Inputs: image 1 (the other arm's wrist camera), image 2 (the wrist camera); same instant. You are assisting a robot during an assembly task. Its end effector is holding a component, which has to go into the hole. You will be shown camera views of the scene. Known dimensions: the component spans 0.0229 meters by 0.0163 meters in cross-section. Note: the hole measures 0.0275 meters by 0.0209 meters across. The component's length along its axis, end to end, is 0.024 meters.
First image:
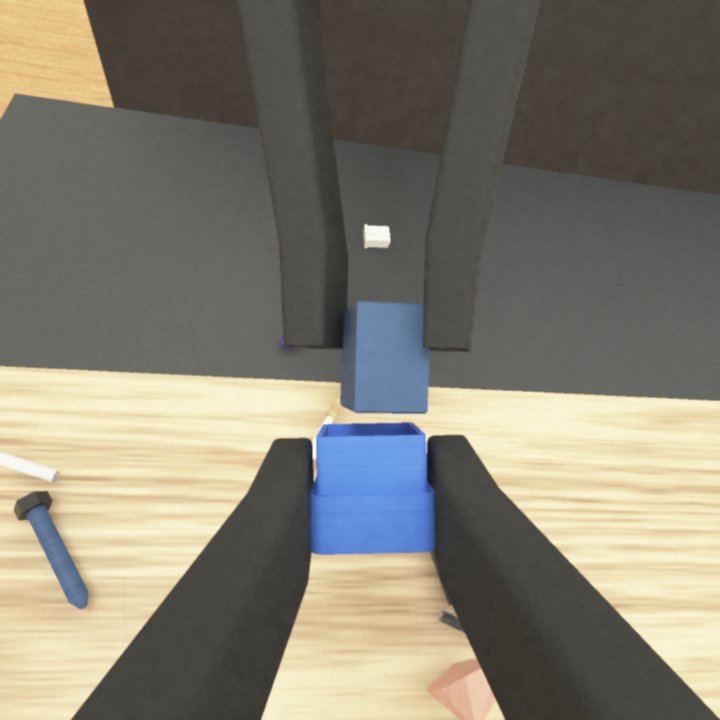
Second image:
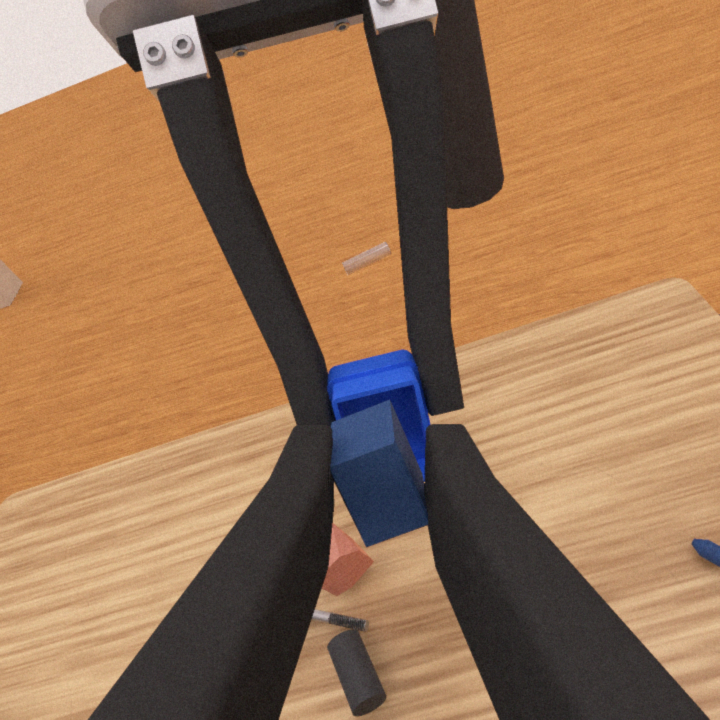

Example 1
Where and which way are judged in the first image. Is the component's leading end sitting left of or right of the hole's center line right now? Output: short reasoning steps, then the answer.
Leading end at [380, 410], hole at [369, 428]
Gap along the axis ≈ 4.5 mm
Pushed straight in, it lands at [381, 429]
Its miss has a component of 11.6 px right
Scale that way ≈ 4.23 px/mm
Offset = 11.6 / 4.23 = 2.7 mm
Answer: right
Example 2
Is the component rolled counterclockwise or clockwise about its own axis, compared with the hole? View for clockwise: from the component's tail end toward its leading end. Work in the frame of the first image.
counterclockwise
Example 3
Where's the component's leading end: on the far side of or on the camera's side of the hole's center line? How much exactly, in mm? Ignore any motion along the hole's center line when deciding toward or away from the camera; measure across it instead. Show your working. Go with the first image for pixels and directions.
The first image: leading end at [380, 410], hole at [369, 428]
The second image: leading end at [377, 447], hole at [386, 439]
Let g be the gap along the axis, d the offset away from the first image's camera, and s the offset to the right in the first image
s ≈ 2.7 mm
In the first image it looks 4.4 mm out along the axis: 0.99 g + 0.11 d = 4.4
In the second image it looks 1.4 mm out along the axis: 0.43 g + 0.9 d + 0.02 s = 1.4
Solving: g = 4.5 mm, d = -0.7 mm
Answer: 0.7 mm to the camera's side
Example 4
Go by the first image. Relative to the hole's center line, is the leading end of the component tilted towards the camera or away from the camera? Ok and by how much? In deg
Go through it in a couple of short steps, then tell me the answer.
If it were straight, the component would be seen about 86° from end-on
It's seen about 86° from end-on
Its tail end leans 86 - 86 = 0°
Answer: 0°
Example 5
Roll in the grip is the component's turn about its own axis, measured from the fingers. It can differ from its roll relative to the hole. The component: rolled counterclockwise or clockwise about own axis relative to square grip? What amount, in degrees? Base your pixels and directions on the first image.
23° counterclockwise
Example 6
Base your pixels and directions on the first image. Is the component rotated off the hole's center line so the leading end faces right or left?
left
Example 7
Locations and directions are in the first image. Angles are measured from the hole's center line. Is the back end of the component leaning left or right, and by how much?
Right, 3°
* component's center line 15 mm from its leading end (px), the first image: [382, 346]
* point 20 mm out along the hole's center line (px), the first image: [367, 344]
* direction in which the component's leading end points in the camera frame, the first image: [-0.03, 1.00, -0.03]
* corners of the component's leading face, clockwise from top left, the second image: [334, 422], [388, 401], [419, 471], [367, 490]
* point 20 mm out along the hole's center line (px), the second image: [393, 476]
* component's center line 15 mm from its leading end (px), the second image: [379, 475]
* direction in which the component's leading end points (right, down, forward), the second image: [0.00, -0.29, 0.96]
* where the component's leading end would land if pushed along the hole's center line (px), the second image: [376, 440]
